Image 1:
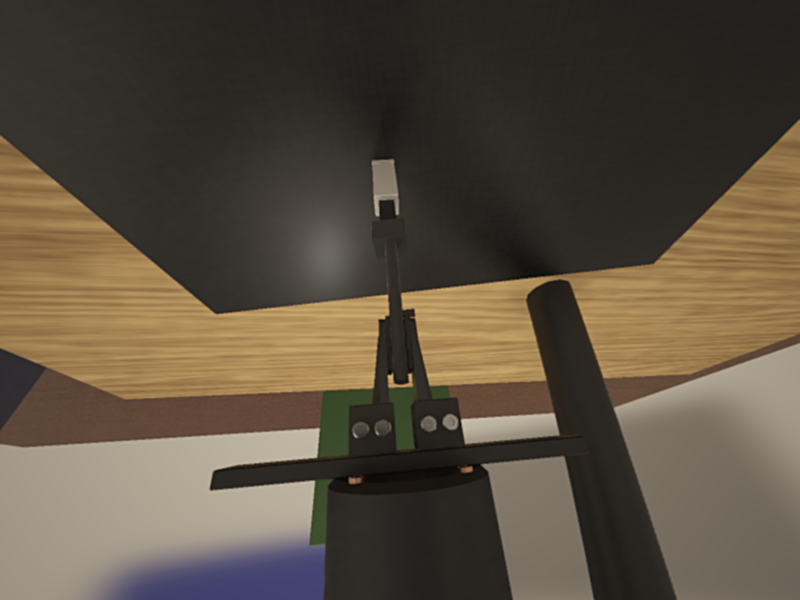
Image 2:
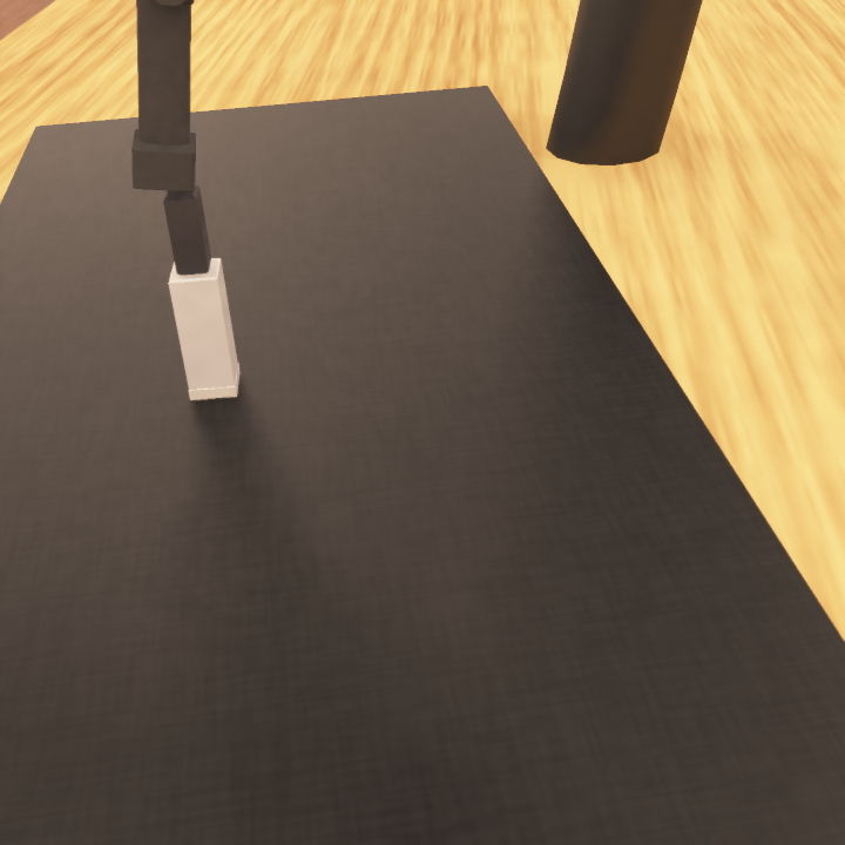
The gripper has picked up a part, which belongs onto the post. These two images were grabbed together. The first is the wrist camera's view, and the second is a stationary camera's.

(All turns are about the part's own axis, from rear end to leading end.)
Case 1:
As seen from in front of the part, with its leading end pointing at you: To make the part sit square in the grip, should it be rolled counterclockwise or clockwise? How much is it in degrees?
counterclockwise, 7°

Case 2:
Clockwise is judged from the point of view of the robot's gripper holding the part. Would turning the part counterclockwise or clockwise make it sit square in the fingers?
clockwise

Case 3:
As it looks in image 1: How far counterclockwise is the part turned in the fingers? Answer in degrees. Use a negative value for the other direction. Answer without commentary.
+7
